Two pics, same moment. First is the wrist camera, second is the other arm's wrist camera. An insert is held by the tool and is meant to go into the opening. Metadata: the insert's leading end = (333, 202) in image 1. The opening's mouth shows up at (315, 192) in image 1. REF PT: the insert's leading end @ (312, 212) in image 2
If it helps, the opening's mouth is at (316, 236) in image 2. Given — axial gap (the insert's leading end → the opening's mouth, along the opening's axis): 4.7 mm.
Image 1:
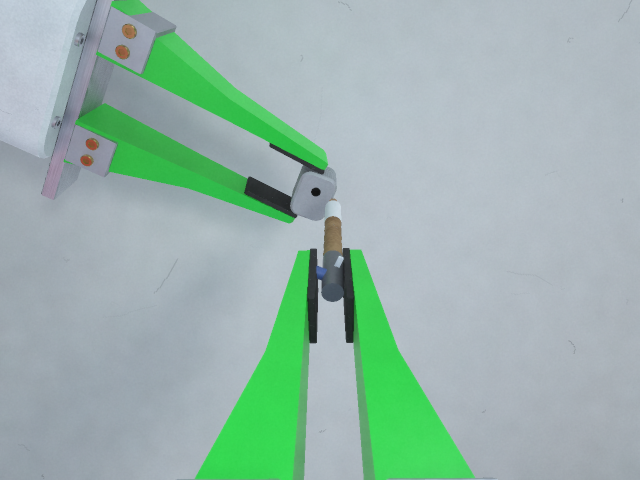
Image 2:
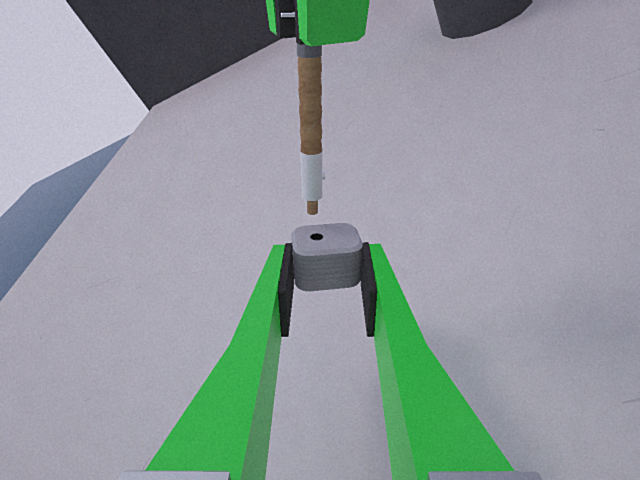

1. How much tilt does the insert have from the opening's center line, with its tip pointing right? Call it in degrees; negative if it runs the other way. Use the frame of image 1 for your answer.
1
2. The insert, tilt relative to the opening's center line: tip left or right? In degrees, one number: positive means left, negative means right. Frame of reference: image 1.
-1
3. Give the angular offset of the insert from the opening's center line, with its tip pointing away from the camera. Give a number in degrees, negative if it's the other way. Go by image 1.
1
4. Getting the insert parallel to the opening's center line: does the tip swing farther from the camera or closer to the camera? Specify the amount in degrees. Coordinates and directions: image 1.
1 degree closer
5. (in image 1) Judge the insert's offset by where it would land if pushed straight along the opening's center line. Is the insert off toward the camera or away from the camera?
away from the camera
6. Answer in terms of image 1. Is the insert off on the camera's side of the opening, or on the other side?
the other side
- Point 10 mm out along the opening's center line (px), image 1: (315, 200)
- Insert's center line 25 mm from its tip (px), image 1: (332, 226)
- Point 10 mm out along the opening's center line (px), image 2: (316, 211)
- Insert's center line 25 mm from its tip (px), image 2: (311, 143)
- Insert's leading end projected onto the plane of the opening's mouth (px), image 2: (312, 223)
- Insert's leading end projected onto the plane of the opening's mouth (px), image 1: (332, 197)
